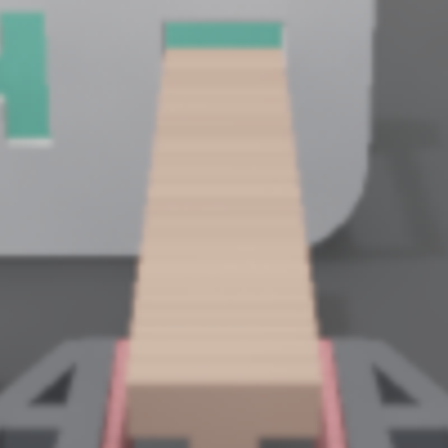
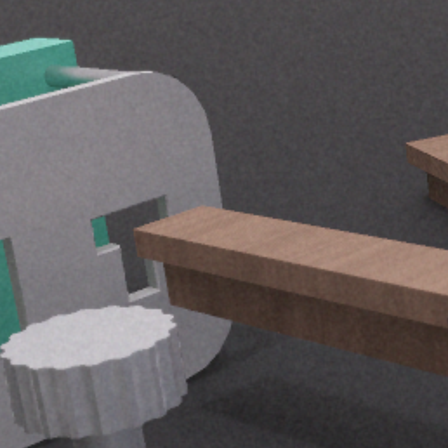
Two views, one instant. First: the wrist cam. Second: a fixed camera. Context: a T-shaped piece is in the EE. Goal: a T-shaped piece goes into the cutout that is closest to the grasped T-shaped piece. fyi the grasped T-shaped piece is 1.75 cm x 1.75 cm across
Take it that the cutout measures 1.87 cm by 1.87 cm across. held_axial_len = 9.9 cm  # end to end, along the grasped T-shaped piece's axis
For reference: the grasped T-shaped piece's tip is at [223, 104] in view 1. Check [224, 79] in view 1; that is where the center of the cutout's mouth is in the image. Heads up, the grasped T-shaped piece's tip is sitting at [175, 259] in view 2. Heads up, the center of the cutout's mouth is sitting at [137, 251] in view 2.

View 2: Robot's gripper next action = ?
It's lined up and straight, so guide it straight in.
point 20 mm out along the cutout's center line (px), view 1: [224, 122]
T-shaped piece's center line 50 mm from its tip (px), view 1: [223, 242]
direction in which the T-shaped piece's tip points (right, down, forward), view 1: [0.00, -0.38, 0.93]
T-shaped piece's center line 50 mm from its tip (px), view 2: [345, 297]
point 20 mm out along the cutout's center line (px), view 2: [197, 265]
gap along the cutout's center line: 12.9 mm
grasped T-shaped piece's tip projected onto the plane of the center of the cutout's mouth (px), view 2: [137, 250]
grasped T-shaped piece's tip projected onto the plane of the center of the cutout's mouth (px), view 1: [223, 77]
